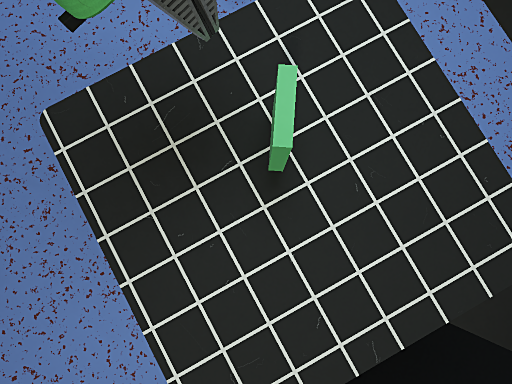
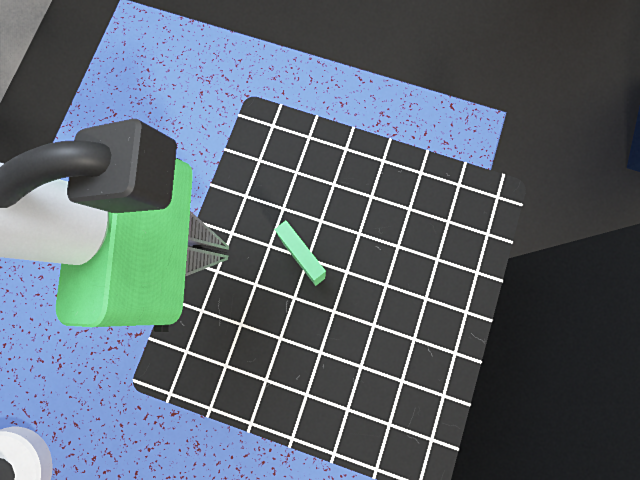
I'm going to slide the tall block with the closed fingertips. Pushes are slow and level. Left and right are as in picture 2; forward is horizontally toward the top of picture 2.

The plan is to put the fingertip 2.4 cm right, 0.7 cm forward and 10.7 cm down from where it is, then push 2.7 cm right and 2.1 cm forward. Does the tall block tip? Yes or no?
No
